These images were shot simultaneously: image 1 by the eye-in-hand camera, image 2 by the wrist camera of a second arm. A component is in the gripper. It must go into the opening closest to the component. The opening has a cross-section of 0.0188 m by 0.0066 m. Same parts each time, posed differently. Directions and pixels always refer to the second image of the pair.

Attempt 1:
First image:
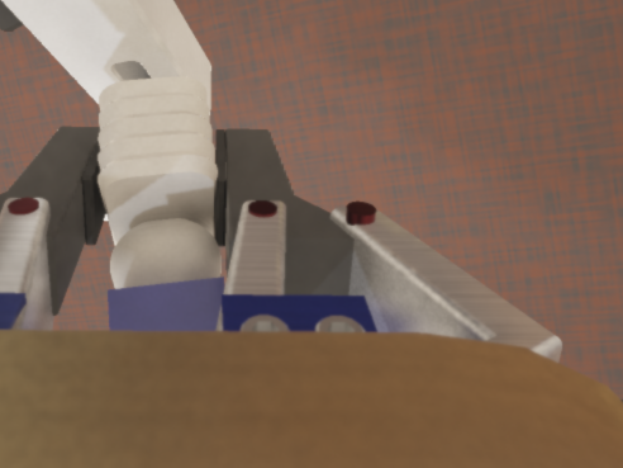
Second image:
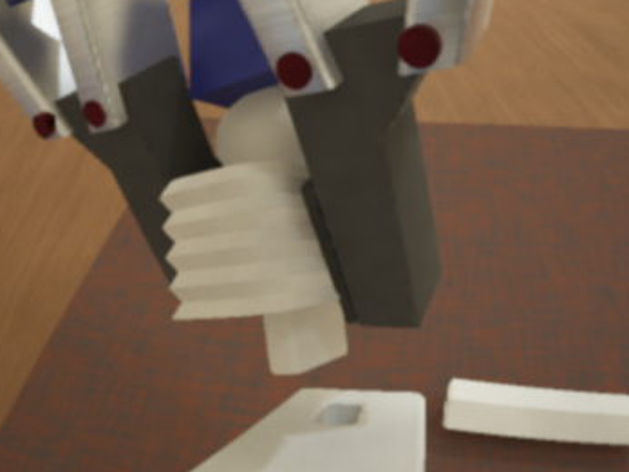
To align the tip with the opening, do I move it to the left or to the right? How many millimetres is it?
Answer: 4.8 mm right

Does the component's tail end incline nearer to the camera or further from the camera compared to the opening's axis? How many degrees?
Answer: 2.0 deg nearer

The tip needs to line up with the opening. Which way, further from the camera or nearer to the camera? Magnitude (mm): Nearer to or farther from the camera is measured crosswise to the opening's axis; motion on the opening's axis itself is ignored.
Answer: 0.1 mm nearer

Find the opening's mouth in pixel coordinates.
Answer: (338, 411)

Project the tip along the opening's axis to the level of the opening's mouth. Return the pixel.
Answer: (309, 410)

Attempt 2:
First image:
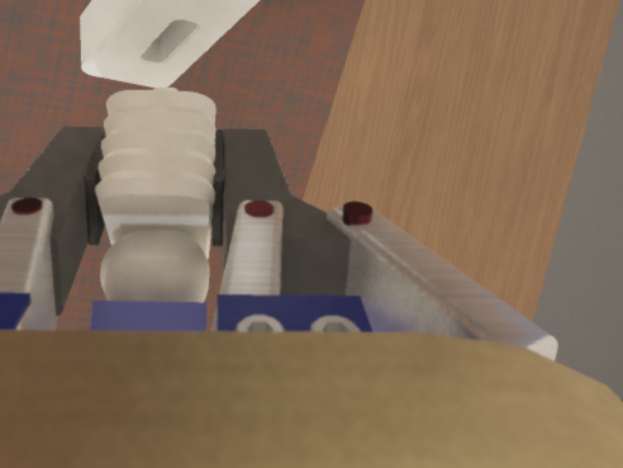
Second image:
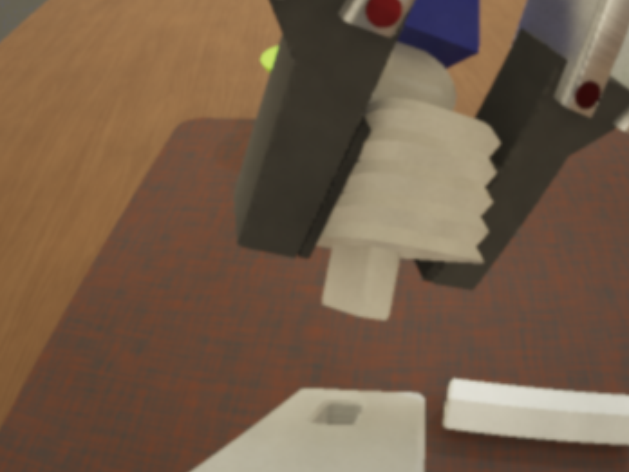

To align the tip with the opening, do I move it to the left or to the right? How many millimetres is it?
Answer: 1.7 mm left

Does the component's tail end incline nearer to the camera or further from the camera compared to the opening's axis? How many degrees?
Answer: 0.9 deg nearer

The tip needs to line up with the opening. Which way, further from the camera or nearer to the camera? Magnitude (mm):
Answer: 1.0 mm nearer

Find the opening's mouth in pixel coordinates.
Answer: (338, 411)

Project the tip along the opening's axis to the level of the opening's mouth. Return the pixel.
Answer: (348, 410)

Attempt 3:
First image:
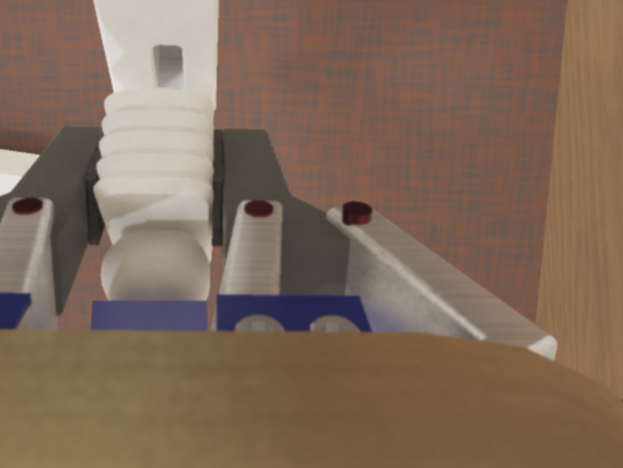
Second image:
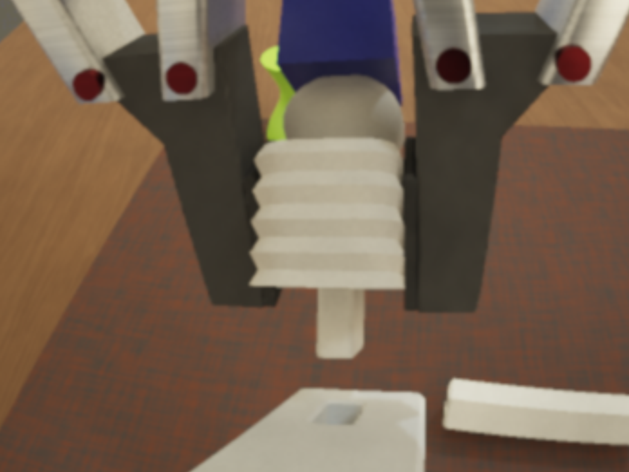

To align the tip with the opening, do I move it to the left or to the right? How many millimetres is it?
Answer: 0.0 mm

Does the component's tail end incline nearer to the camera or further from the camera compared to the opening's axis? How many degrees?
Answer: 0.0 deg

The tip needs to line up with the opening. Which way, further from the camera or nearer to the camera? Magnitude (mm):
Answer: 0.2 mm nearer

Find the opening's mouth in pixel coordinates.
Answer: (338, 411)

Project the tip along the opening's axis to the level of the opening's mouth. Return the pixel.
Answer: (338, 410)
